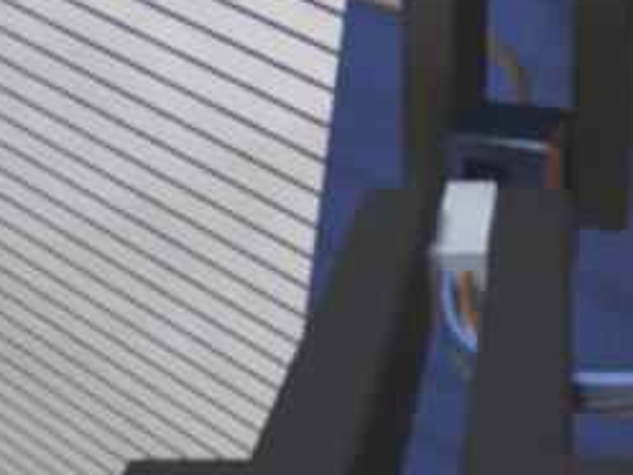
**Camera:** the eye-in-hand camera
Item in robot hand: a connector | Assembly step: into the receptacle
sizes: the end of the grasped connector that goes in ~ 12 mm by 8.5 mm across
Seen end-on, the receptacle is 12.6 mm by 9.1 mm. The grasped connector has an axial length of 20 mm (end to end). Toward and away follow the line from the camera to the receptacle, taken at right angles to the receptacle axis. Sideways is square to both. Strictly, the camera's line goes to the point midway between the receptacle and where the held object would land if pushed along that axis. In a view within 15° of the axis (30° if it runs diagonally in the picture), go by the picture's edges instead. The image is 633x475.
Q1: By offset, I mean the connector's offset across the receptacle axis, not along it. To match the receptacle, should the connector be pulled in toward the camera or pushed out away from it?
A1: Pushed out
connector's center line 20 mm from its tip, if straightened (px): [429, 282]
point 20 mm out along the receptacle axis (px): [446, 253]
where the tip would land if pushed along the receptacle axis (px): [491, 181]
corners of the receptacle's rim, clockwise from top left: [462, 158], [506, 163], [508, 221], [464, 215]
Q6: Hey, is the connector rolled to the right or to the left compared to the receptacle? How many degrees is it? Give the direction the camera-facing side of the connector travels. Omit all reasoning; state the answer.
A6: 0°
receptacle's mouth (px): [485, 189]
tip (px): [473, 210]
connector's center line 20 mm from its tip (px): [459, 289]
